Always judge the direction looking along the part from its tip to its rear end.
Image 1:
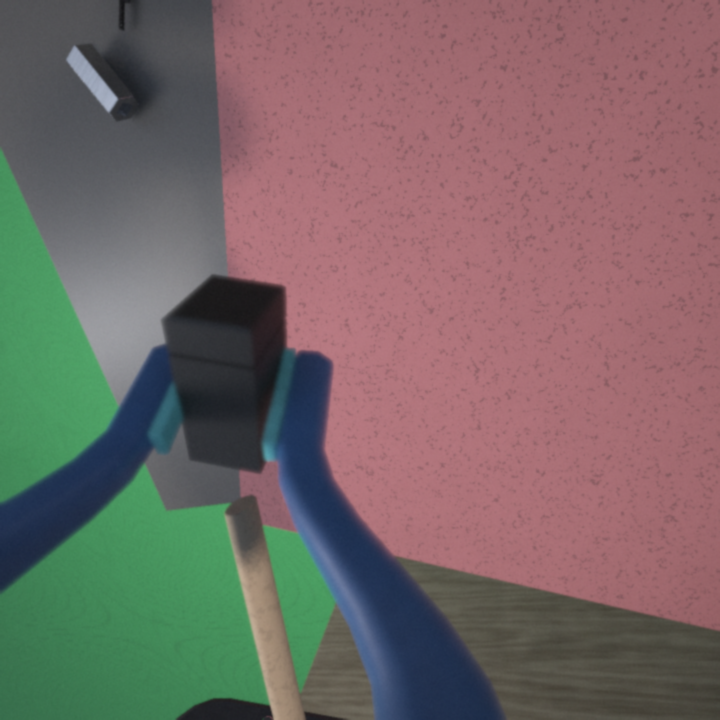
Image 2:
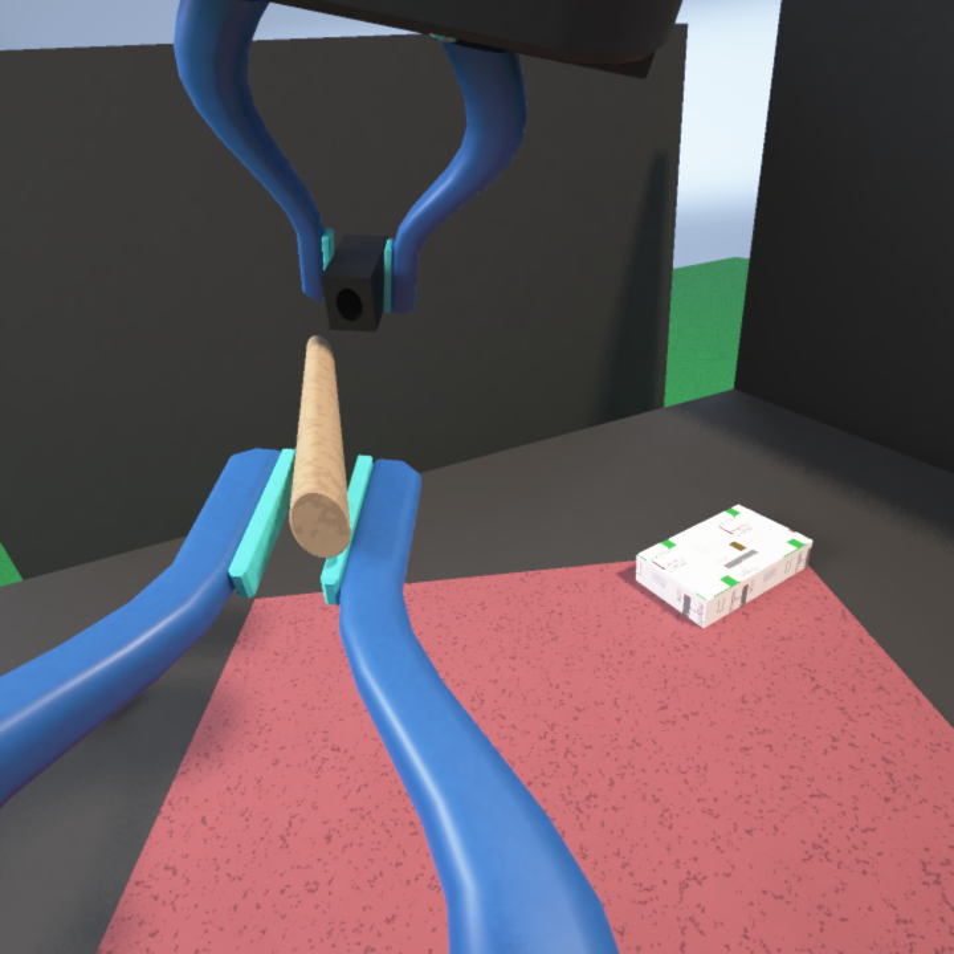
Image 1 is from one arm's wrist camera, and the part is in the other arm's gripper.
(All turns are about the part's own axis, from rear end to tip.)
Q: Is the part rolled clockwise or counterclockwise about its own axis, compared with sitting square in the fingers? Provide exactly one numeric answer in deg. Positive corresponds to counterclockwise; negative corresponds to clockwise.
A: -20
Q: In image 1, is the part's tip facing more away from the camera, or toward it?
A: Toward
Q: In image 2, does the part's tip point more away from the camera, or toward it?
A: Away
